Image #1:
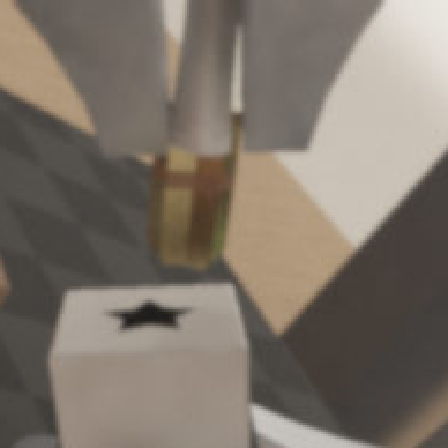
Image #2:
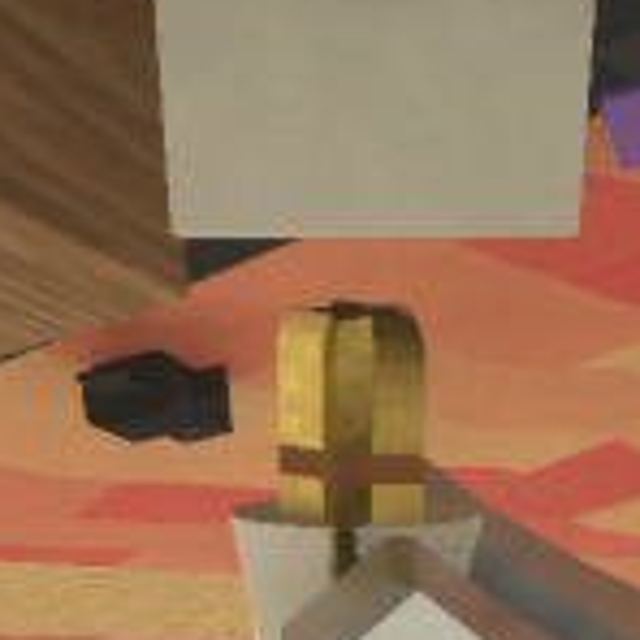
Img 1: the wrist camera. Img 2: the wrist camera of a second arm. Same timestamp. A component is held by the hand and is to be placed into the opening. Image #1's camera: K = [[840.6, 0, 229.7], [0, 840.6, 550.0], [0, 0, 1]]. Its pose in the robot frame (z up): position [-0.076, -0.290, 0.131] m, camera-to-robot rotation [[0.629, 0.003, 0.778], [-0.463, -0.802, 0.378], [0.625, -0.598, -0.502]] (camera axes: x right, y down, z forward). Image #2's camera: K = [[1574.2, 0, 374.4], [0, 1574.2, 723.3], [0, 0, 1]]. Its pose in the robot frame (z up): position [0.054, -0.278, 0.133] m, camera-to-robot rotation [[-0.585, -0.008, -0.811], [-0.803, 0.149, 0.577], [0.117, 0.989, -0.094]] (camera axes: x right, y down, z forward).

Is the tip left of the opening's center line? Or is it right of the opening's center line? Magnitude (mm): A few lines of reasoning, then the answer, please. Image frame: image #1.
Tip at [184, 259], opening at [149, 315]
Gap along the axis ≈ 5.4 mm
Pushed straight in, it lands at [186, 311]
Its miss has a component of 37.5 px right
Scale that way ≈ 9.56 px/mm
Offset = 37.5 / 9.56 = 3.9 mm
So: right, 3.9 mm
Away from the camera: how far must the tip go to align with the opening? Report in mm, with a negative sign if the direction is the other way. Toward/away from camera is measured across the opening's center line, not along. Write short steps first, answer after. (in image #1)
Image #1: tip at [184, 259], opening at [149, 315]
Image #2: tip at [358, 310], opening at [374, 186]
Let g be the gap along the axis, d the offset away from image #1's camera, and s the offset to the right in image #1
s ≈ 3.9 mm
In image #1 it looks 5.3 mm out along the axis: 0.94 g + 0.33 d - 0.01 s = 5.3
In image #2 it looks -0.9 mm across the axis (right is positive): -1.0 d = -0.9
Solving: g = 5.4 mm, d = 0.9 mm
So: -0.9
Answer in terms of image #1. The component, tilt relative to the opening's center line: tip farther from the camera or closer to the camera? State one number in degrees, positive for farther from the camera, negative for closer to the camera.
-1
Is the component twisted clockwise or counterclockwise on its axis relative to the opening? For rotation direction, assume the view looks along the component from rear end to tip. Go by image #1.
clockwise
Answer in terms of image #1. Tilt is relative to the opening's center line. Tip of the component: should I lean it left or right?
Right.
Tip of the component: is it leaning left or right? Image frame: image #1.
Left.
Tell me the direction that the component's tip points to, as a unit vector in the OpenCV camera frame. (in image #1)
[-0.15, 0.82, 0.55]
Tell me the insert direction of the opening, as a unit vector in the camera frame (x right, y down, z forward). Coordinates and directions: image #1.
[0.02, 0.82, 0.57]
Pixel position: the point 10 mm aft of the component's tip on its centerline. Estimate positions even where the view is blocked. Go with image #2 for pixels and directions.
[357, 494]
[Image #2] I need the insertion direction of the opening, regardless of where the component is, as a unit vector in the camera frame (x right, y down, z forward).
[0.00, -0.83, -0.56]
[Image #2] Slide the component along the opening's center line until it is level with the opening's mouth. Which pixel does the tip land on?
[357, 207]
